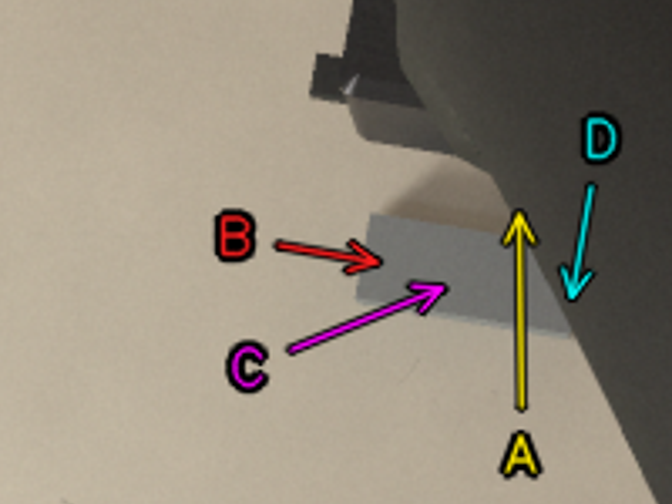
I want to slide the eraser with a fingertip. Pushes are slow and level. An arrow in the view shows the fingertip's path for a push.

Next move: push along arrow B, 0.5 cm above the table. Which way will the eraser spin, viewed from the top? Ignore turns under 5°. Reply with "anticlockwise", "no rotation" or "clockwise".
no rotation
